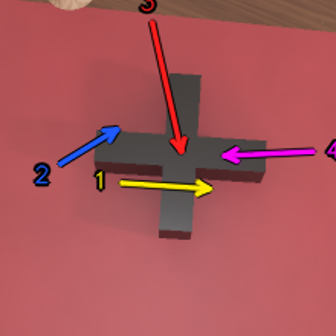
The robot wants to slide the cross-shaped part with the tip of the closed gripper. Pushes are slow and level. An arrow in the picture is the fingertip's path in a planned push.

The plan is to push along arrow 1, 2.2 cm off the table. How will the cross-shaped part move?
It slides, and turns counterclockwise by about 30° (seen from above).

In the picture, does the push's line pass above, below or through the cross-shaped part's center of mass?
Below it

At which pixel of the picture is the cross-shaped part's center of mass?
(179, 156)

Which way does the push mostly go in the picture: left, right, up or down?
right

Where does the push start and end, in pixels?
From (121, 183) to (209, 188)
